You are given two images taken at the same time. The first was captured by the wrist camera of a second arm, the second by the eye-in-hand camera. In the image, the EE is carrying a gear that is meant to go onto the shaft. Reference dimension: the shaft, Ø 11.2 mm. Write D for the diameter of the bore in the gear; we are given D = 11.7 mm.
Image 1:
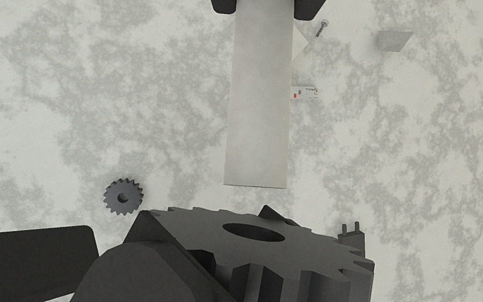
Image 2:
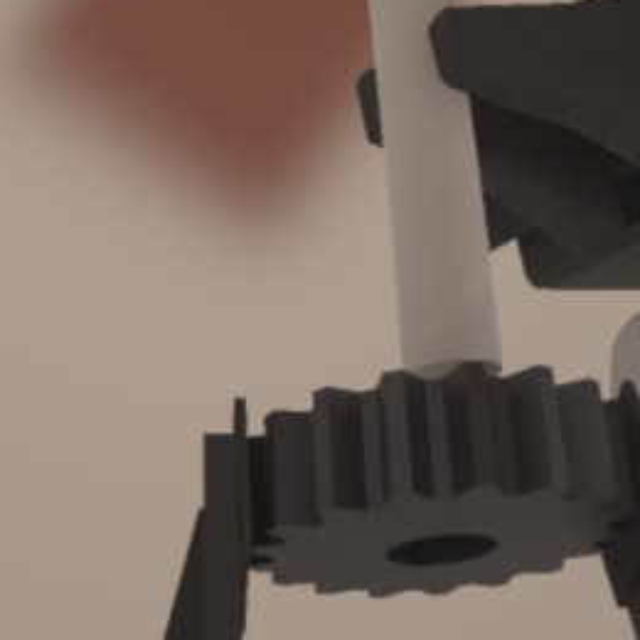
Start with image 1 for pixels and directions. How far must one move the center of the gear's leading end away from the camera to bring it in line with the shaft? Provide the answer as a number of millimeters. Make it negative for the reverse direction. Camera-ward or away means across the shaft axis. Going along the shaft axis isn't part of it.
-3
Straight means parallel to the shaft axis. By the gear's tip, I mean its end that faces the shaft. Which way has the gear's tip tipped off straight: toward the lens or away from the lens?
Toward the lens, by 4°.
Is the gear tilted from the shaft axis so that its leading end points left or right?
right
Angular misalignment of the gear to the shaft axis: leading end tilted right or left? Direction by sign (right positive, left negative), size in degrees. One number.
+7
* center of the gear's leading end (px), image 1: (253, 231)
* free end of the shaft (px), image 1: (254, 186)
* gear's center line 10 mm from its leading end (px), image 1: (243, 287)
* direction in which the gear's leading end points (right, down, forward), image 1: [0.18, -0.98, 0.07]
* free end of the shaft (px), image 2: (453, 374)
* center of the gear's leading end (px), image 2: (432, 443)
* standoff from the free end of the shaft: 8 mm
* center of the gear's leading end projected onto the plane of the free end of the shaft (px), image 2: (426, 372)
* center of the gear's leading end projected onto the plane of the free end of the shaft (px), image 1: (255, 187)
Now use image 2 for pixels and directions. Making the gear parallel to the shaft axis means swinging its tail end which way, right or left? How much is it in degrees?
left, 1°
